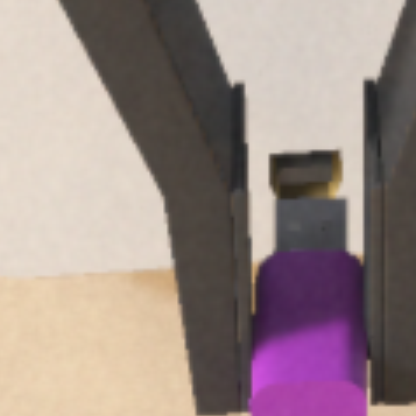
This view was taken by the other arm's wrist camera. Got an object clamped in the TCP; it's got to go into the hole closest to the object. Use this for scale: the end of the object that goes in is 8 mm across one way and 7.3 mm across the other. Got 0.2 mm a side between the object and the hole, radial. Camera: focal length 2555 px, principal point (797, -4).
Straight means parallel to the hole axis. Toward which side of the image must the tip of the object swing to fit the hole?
Left

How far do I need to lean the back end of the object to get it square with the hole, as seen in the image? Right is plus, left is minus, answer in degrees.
4°

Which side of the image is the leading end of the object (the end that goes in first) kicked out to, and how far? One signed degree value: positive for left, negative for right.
-4°

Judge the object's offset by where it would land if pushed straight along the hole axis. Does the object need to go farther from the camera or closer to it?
Farther from the camera, by 0.9 mm.
